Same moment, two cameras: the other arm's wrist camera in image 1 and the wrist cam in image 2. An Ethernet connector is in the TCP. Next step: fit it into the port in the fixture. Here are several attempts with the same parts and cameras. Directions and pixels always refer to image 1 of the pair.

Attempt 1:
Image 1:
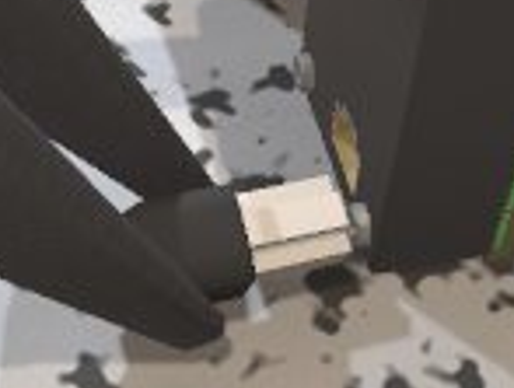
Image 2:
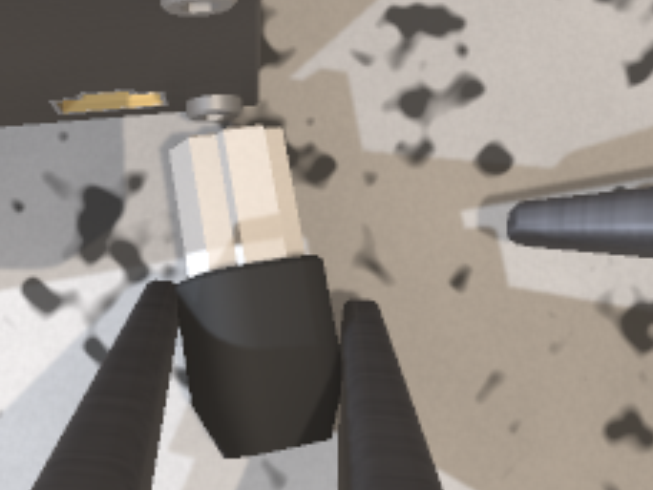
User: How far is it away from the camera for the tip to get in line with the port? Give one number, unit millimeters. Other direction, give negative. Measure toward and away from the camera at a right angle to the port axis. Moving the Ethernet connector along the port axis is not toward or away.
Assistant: 8
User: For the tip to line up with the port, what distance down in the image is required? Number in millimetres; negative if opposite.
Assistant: -10
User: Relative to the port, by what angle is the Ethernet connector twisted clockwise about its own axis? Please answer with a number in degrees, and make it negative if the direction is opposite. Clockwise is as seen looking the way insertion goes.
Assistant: 23
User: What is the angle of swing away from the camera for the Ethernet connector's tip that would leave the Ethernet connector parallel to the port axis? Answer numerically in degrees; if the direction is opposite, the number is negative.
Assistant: -3

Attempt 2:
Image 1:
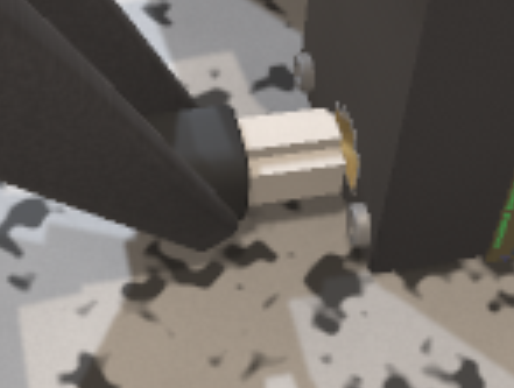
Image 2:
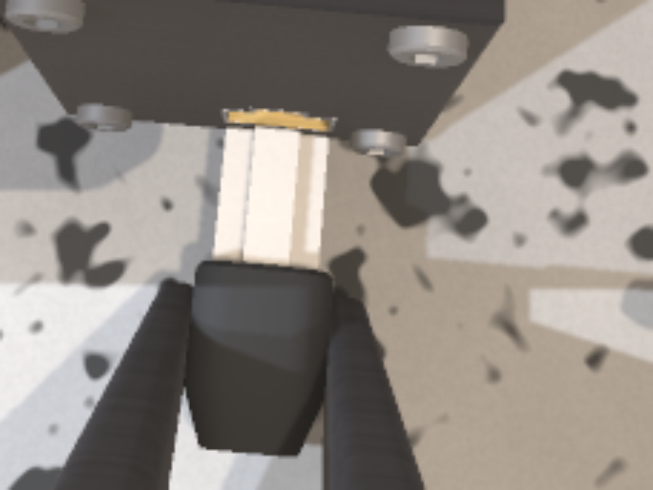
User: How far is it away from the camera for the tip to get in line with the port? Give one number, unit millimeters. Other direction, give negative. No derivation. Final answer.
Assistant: 0
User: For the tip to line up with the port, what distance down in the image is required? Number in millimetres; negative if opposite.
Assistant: 0
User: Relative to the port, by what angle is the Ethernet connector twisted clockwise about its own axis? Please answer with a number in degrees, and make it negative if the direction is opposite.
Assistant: 0
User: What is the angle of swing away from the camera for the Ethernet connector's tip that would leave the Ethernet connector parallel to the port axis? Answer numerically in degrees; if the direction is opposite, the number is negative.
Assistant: 0

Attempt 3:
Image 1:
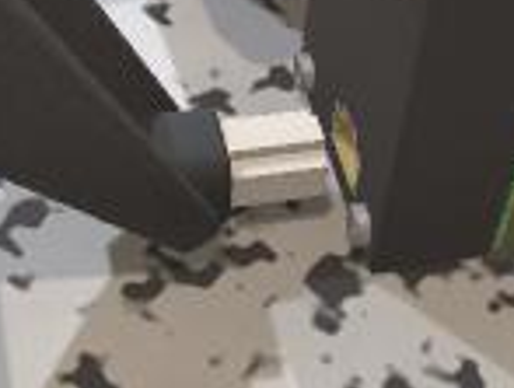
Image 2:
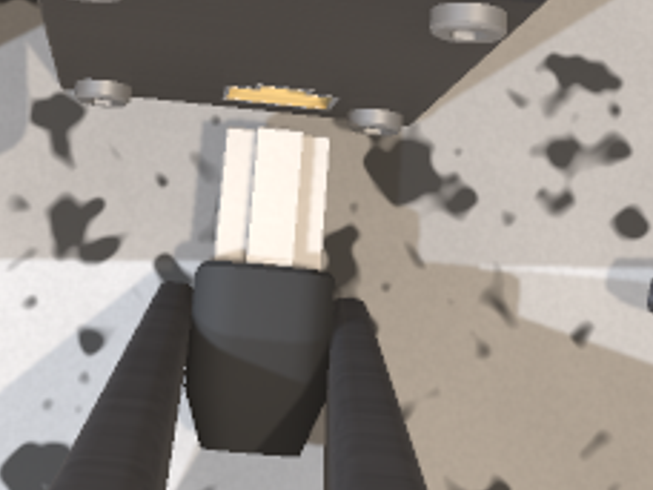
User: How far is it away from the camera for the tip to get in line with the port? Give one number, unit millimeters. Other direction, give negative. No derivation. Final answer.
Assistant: 0
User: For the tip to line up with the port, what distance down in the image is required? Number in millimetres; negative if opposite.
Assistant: 0
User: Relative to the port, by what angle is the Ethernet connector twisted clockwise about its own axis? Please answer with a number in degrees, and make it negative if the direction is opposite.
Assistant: 0
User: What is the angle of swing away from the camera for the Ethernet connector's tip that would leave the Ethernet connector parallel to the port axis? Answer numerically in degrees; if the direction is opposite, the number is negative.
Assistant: 0

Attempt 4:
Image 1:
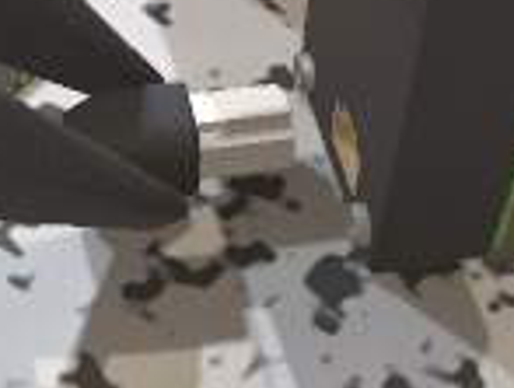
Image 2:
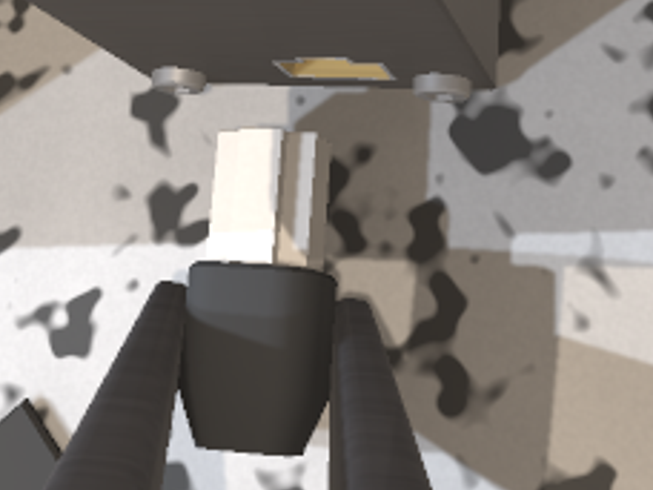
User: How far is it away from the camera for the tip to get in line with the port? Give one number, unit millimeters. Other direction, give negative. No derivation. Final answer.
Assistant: -4
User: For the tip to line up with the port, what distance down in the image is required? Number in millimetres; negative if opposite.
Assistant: 5
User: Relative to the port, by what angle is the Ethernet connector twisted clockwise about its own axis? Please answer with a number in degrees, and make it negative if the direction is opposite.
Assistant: -1
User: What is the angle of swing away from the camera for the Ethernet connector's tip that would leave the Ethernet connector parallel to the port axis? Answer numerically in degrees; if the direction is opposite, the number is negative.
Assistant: 0

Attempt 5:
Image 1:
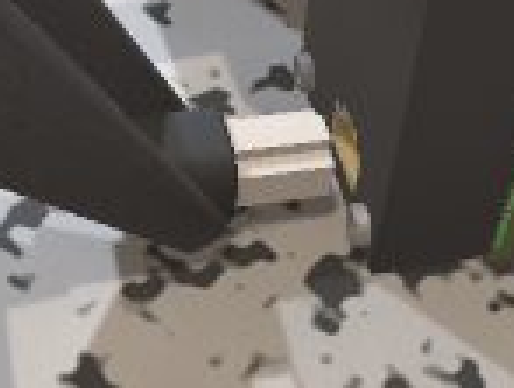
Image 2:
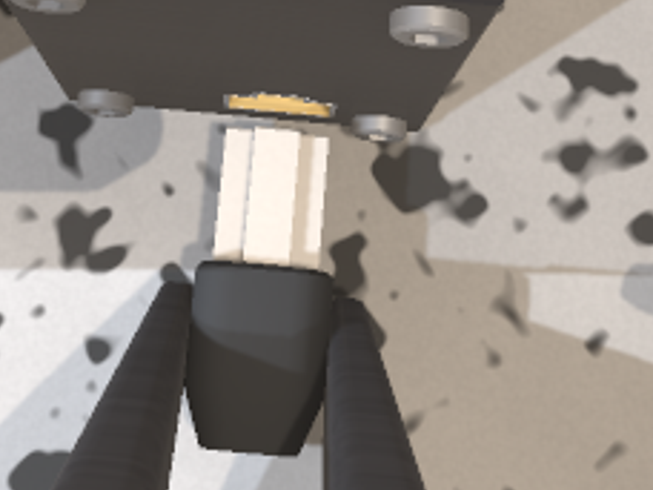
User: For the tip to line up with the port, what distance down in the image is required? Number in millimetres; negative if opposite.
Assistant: 0
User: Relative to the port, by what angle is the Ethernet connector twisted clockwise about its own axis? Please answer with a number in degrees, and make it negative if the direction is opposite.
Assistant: 0
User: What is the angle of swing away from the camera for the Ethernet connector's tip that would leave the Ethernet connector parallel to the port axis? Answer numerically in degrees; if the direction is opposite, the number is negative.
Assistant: 0
